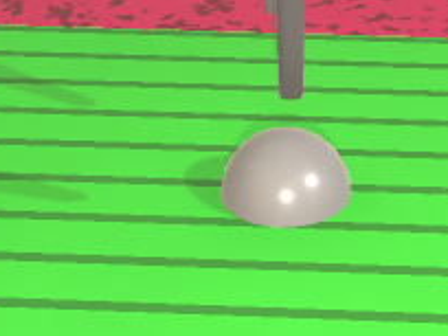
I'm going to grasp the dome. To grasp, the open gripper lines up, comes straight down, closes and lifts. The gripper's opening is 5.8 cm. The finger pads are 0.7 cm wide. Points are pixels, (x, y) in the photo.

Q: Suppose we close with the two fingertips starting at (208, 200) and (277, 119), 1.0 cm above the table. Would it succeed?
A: No
